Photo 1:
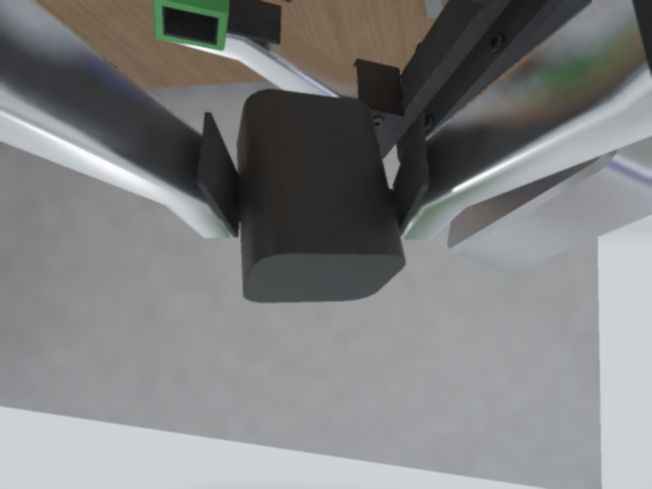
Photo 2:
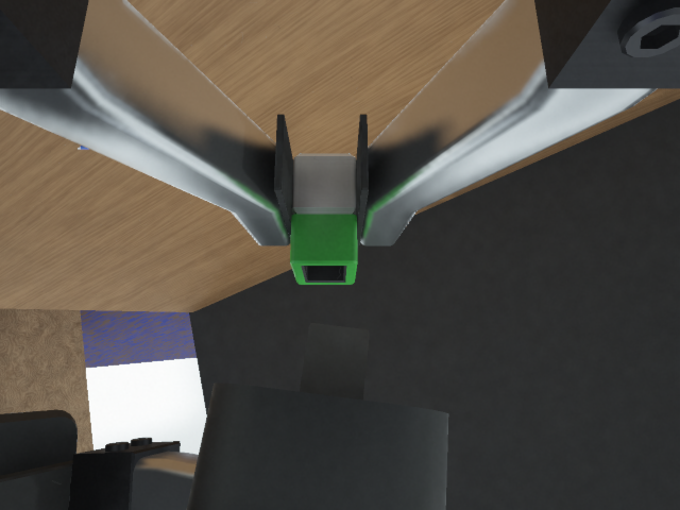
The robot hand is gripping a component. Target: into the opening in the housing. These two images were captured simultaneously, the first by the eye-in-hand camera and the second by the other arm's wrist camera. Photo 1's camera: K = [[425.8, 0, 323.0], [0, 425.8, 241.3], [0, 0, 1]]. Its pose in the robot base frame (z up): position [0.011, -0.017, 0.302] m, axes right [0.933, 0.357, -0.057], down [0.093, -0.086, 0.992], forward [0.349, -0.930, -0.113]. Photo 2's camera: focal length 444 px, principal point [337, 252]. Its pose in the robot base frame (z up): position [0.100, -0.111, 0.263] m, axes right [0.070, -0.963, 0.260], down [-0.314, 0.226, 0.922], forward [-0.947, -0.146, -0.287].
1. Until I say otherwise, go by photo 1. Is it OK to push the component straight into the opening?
Not yet. Swing the component's back end 3.8° left and 6.7° farther from the camera, pivoting on its tip. Shift the component 27 mm left and 6 mm closer to the camera. Then guide it straight in.
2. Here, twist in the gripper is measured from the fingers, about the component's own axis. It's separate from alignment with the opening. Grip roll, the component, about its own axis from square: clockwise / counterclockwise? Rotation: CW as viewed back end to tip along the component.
clockwise
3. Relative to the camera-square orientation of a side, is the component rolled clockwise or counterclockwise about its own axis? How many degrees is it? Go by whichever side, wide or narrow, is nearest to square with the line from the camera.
clockwise, 19.3°
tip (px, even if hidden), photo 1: [299, 106]
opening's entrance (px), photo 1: [190, 26]
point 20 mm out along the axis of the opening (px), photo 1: [184, 93]
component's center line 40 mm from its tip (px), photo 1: [317, 246]
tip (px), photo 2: [339, 334]
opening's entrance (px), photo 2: [324, 274]
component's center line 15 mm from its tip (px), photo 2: [324, 456]
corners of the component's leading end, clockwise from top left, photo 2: [311, 322], [368, 329], [362, 345], [314, 339]
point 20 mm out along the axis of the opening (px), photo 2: [323, 376]
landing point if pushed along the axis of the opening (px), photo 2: [339, 224]
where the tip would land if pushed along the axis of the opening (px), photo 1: [298, 57]
